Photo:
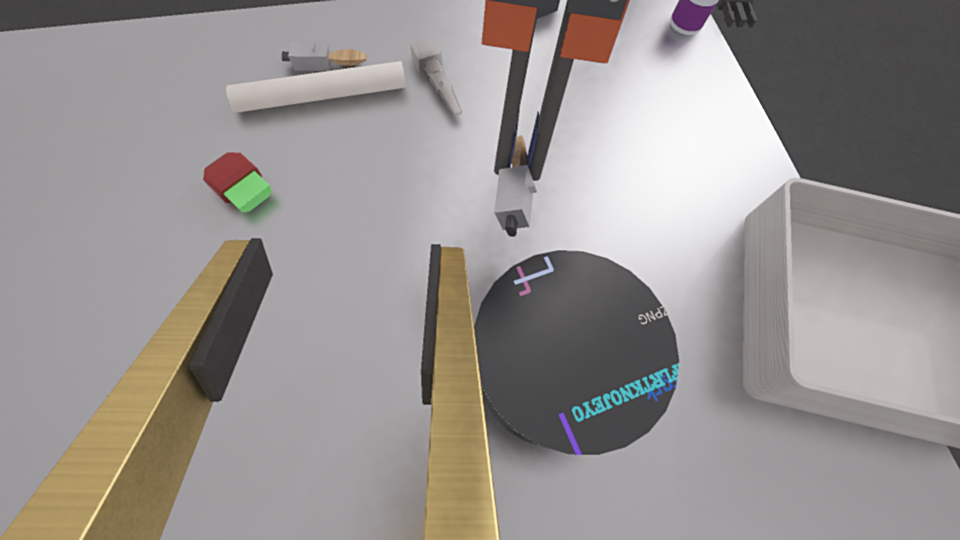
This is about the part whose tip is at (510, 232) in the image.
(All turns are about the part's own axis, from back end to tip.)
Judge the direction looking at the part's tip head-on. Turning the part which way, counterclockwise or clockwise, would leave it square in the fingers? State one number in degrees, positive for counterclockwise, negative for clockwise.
-25
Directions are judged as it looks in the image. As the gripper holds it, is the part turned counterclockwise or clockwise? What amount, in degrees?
counterclockwise, 25°
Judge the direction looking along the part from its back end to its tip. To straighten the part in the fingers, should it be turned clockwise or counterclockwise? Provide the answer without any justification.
counterclockwise
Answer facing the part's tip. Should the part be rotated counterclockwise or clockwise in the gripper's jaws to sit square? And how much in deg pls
clockwise, 25°
